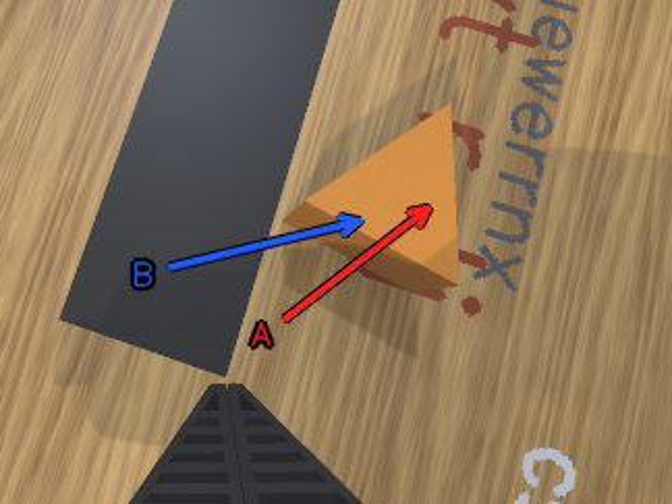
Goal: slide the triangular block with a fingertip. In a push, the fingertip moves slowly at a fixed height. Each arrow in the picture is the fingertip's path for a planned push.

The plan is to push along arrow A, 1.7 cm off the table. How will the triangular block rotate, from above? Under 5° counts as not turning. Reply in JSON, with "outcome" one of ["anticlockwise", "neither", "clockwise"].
{"outcome": "anticlockwise"}
